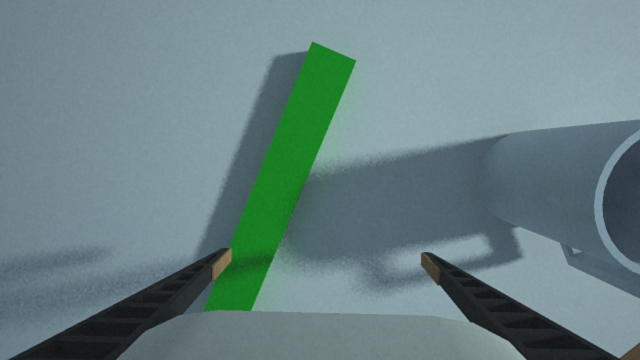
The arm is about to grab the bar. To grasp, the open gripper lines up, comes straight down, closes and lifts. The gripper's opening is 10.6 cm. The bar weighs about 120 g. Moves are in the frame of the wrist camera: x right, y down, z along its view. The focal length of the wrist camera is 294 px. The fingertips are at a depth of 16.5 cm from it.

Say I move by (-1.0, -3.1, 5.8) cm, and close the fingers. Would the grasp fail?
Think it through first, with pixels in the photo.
Open fingertips: (242, 194) and (381, 197)
Their height above the table: 1.0 cm
Way in: clear.
The fingers overlap it by 0.8 cm from their tips.
Width at the pads: 3.7 cm
Once gripped, the pads press on it about 20° from head-on.
Weight: about 120 g
Center of mass: (275, 195), 0.1 cm horizontally from the middle of where it's gripped
The pads can hold that.
Answer: No.

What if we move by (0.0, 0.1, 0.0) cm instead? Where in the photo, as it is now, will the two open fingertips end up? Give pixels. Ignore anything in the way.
(231, 256) and (420, 260)

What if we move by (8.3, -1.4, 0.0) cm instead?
(378, 229) and (569, 233)

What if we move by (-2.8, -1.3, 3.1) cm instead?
(203, 223) and (362, 226)

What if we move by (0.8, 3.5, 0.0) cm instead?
(245, 316) and (435, 320)
